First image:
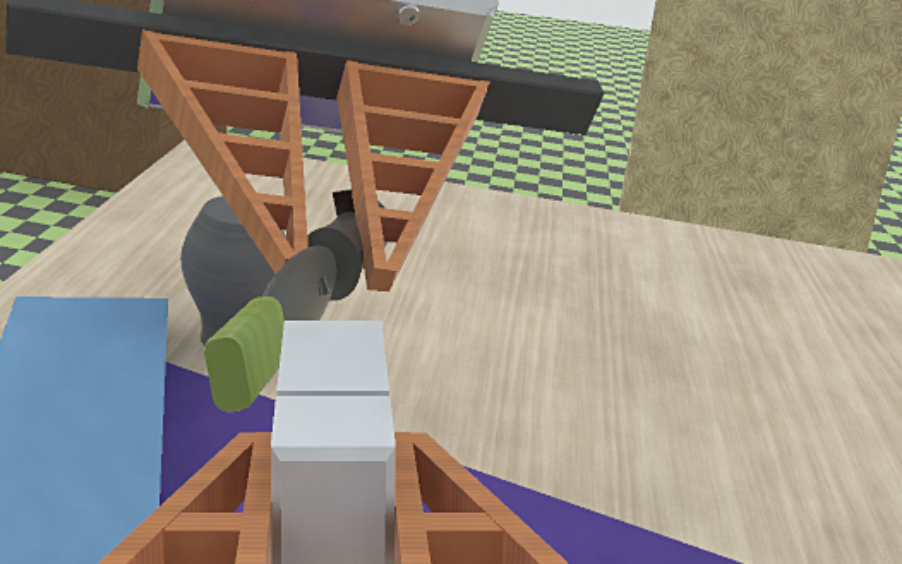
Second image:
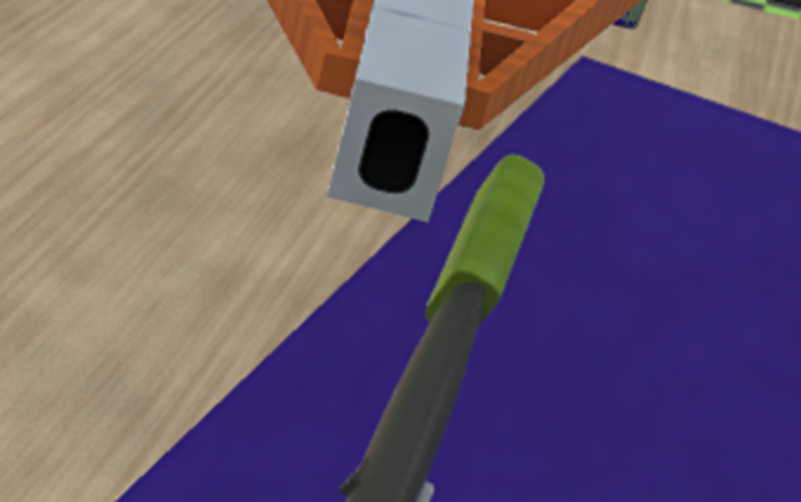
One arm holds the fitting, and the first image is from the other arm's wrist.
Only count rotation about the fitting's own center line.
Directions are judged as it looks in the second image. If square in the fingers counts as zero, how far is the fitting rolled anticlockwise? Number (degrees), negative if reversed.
-21
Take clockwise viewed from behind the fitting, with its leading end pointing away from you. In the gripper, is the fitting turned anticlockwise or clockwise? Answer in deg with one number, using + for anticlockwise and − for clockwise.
-21
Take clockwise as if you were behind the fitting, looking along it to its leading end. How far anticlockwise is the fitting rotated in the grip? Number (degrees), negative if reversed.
-21
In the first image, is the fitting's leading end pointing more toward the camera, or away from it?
toward
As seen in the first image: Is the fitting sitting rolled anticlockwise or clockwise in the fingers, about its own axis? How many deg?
21° anticlockwise
